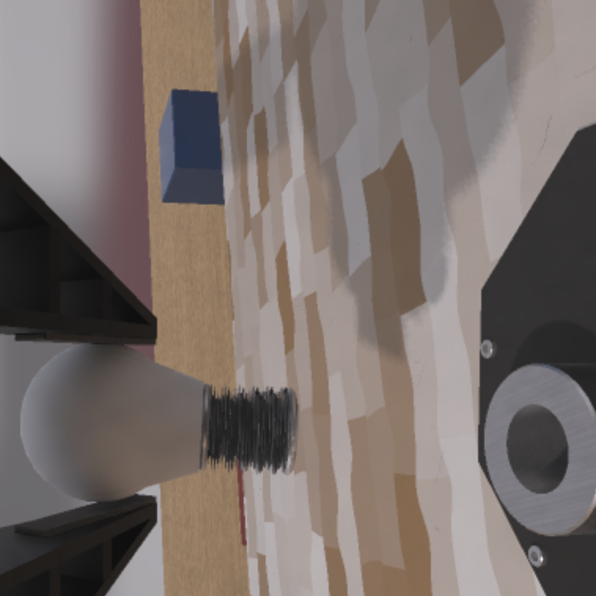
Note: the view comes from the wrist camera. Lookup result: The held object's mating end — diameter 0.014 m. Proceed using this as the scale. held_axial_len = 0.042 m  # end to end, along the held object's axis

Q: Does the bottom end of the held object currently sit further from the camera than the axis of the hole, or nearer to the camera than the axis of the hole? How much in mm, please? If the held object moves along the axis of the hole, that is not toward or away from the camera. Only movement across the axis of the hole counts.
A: nearer, 0.6 mm
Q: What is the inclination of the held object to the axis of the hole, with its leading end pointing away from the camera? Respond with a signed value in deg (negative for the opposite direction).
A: -12
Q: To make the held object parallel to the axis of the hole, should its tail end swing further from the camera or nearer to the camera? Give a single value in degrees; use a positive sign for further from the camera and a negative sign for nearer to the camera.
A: -12
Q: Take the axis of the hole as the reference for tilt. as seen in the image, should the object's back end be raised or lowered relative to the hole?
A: it should be lowered.
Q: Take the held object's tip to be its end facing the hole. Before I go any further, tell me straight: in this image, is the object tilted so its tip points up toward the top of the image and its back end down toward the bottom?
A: No
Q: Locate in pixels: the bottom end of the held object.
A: [291, 431]
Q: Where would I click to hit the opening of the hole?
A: [535, 448]
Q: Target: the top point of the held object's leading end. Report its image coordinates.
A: [293, 388]
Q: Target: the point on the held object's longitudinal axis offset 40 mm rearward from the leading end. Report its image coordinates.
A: [34, 417]
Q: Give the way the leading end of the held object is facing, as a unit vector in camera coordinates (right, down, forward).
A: [1.00, 0.05, -0.03]
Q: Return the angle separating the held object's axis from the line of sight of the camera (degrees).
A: 82°
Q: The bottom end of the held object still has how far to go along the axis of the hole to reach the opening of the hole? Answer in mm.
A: 42.7 mm
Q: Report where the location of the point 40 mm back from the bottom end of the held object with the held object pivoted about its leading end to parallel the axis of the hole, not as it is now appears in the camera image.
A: [26, 438]
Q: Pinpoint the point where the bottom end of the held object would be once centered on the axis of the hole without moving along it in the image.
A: [291, 457]
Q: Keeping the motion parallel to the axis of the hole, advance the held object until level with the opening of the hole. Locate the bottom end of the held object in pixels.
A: [536, 425]
